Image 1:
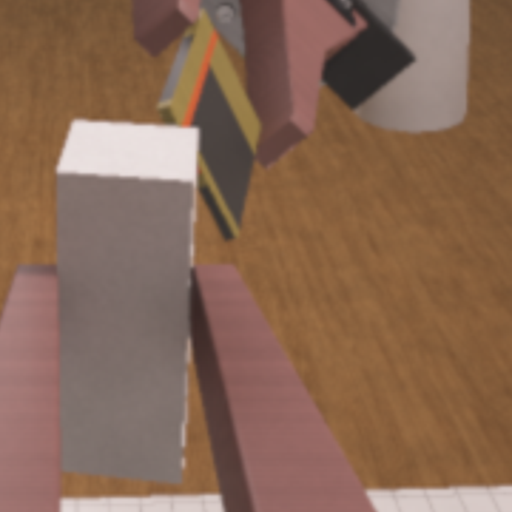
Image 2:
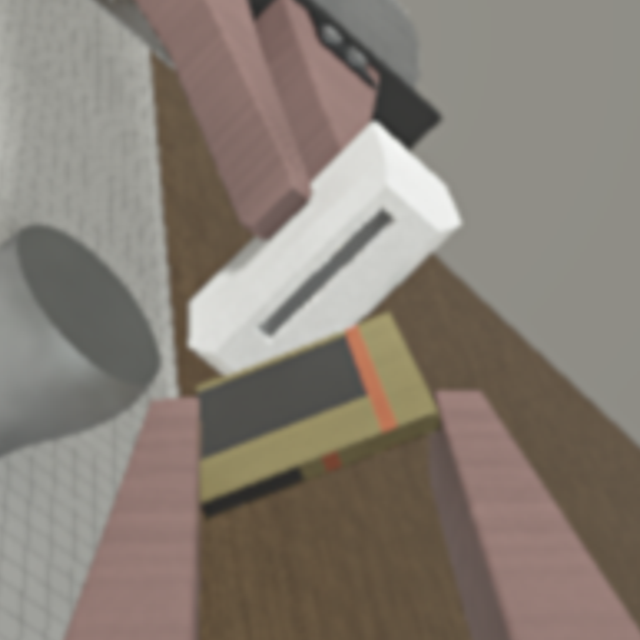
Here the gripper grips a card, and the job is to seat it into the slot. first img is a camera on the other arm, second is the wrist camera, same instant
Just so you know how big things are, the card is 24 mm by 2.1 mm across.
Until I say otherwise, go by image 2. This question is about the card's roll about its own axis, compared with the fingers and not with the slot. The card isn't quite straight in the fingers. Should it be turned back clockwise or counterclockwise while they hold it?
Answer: It should be turned back clockwise, 20 degrees.

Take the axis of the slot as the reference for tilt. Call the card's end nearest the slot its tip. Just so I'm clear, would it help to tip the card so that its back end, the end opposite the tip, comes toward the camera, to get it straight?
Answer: No

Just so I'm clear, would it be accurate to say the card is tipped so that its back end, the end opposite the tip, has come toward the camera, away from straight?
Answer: Yes

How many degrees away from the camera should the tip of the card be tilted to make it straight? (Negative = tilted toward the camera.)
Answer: -11°

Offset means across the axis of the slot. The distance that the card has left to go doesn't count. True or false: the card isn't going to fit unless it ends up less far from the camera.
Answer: False

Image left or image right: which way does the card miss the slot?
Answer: Image left

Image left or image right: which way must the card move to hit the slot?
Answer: Image right

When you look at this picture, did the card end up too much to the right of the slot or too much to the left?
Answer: left

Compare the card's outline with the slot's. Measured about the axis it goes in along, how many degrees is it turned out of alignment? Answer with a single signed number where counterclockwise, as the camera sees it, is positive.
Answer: -26 degrees

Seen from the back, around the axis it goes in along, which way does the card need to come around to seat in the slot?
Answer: Counterclockwise

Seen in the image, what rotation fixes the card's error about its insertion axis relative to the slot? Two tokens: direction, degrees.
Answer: anticlockwise 26

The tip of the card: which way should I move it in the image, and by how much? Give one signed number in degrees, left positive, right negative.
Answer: -2°
